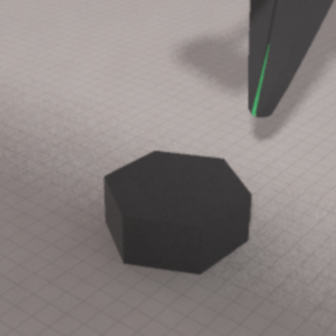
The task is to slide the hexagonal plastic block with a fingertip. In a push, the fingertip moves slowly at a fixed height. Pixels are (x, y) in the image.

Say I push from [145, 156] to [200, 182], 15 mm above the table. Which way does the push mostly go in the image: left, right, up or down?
right

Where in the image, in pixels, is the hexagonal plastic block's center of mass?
[176, 208]

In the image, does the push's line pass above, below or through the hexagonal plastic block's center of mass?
Above it

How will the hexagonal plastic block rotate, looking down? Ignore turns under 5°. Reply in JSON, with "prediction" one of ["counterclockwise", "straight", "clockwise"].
{"prediction": "clockwise"}
